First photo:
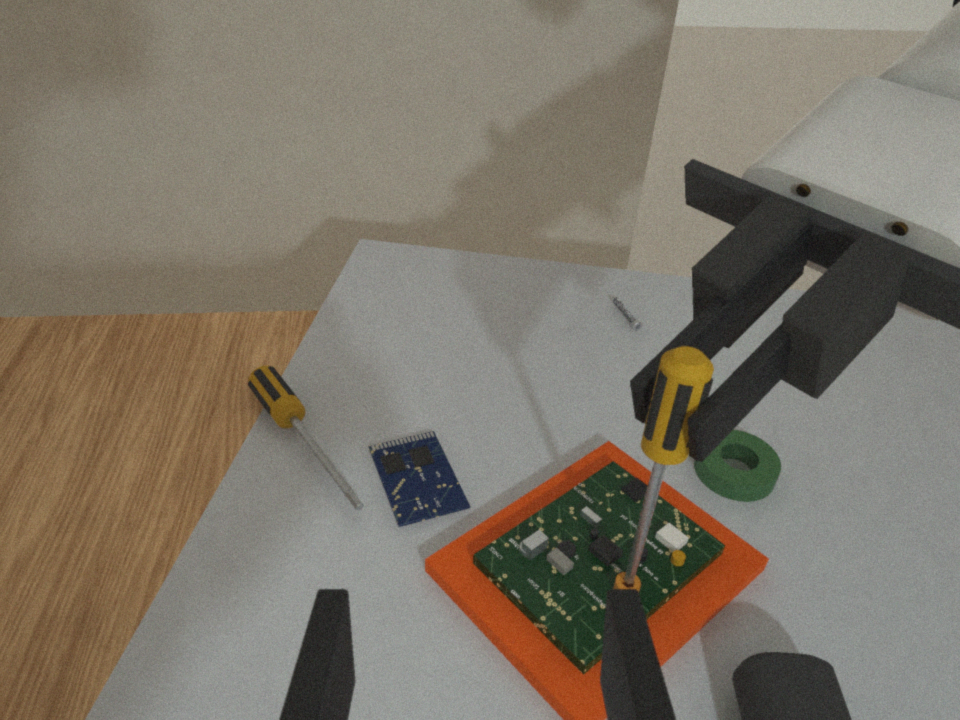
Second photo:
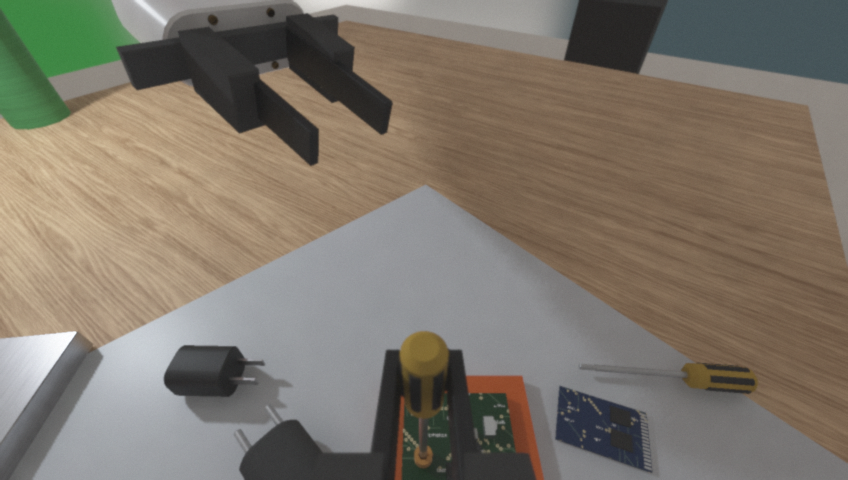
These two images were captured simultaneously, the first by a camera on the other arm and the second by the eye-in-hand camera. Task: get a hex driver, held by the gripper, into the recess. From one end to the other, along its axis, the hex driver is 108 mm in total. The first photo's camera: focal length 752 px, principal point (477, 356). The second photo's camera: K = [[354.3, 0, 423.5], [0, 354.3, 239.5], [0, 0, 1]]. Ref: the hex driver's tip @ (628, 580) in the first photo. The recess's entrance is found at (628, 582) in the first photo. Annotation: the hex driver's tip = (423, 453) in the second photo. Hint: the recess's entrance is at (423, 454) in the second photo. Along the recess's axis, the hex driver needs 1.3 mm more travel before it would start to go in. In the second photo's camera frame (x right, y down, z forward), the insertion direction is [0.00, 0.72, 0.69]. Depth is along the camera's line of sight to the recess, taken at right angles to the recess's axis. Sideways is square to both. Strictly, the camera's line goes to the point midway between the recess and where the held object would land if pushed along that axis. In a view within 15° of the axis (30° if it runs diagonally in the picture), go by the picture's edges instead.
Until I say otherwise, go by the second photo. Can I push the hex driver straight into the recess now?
Yes. It's lined up and straight, so push it straight in.

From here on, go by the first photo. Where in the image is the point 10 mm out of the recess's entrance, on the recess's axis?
(632, 566)

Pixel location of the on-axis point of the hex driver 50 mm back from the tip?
(653, 490)

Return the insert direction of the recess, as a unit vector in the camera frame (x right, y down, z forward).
[-0.05, 0.79, 0.61]

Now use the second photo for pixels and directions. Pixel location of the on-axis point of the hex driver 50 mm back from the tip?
(423, 417)

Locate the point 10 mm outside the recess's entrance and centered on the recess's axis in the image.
(423, 448)

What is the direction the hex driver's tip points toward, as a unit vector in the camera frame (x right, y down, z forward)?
[0.00, 0.72, 0.69]

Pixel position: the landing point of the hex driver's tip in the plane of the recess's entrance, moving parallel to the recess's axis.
(423, 454)

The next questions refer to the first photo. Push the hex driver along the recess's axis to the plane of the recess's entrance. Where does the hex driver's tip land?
(628, 582)
